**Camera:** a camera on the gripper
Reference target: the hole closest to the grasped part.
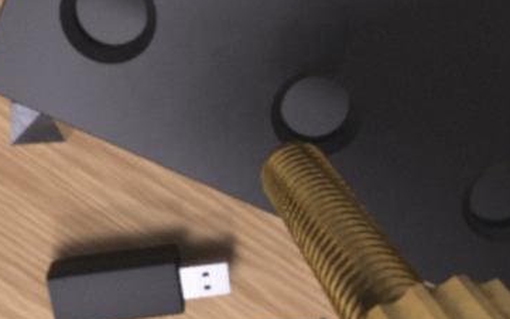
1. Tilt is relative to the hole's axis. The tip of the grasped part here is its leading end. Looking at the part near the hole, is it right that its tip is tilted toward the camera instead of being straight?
Yes
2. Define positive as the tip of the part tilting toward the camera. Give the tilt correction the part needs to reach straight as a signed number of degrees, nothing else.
-2
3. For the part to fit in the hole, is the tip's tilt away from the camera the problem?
No
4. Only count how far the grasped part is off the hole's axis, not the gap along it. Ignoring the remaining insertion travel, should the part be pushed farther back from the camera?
No.
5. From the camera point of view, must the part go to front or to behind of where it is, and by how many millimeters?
To front, 4 mm
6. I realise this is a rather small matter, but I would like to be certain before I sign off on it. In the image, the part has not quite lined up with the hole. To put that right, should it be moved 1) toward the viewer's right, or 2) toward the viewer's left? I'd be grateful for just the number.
1
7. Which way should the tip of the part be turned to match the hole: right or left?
Right
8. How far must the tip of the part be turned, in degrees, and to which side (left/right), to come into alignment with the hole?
12 degrees, right
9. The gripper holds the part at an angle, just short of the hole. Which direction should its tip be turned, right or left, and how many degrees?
Right, 12 degrees
